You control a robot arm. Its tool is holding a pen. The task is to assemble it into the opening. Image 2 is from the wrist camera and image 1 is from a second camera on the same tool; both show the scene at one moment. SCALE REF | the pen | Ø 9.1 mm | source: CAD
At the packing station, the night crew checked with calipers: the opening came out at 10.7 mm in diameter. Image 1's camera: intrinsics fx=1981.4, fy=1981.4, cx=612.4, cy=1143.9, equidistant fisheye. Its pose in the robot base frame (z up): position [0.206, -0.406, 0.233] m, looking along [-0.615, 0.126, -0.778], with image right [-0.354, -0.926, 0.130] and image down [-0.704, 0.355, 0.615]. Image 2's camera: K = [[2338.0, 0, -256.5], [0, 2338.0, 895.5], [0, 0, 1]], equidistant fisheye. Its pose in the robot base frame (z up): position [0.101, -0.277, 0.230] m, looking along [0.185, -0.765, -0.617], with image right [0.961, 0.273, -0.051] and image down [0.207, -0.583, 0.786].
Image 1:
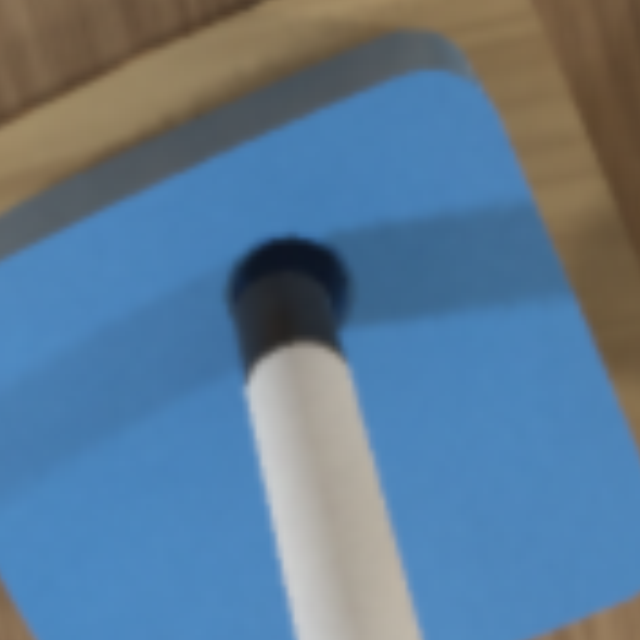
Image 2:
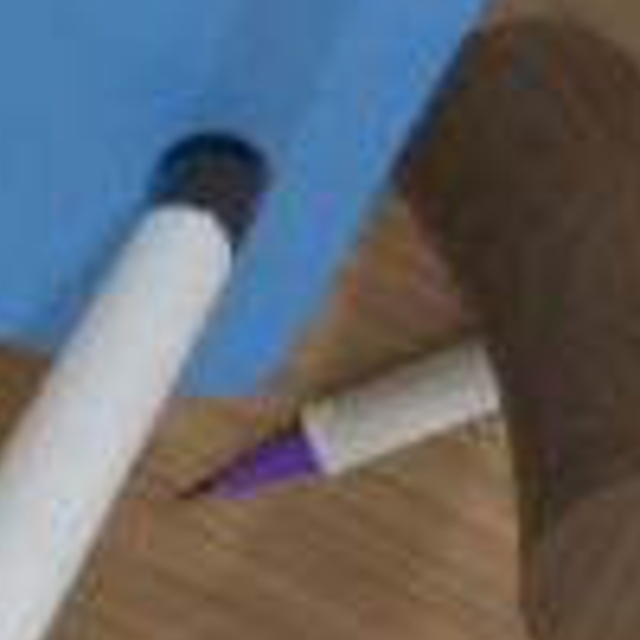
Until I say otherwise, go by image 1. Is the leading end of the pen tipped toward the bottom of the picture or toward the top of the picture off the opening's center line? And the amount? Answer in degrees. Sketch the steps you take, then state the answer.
Leading end at (280, 307)
30 mm back along its center line: (327, 505)
If it were straight, that would be at (272, 398)
The difference has a component of 118.8 px toward the bottom of the picture
At about 11.79 px/mm, that's 118.8 / 11.79 = 10.1 mm
Its back end leans asin(10.1 / 30) = 20° that way, so its leading end points toward the top of the picture
=> 20 deg up
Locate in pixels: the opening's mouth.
(290, 293)
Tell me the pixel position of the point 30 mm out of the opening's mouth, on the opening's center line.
(283, 379)
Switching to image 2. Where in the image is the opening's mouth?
(210, 184)
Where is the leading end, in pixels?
(215, 190)
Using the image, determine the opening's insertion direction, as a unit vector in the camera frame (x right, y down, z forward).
[0.05, -0.79, 0.62]
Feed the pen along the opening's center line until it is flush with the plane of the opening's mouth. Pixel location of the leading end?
(212, 174)
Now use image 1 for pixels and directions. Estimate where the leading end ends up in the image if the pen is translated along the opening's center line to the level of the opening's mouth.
(281, 301)
